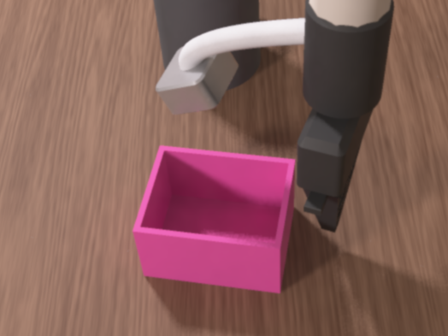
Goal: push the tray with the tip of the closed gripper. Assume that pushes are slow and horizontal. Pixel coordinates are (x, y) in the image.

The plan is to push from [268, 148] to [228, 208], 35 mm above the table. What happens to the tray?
It slides, and turns clockwise by about 15° (seen from above).
